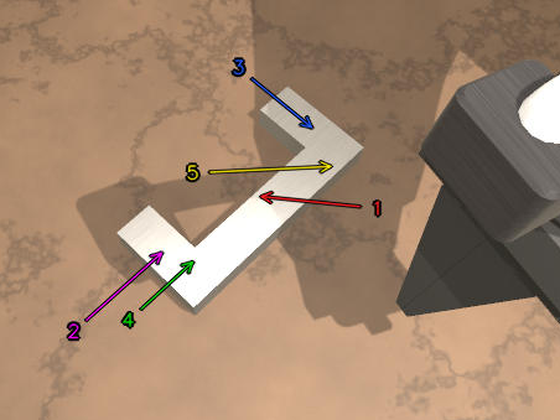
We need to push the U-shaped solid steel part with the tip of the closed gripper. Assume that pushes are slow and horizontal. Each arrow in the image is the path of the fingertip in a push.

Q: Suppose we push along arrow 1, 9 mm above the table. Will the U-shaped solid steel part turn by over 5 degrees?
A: Yes.
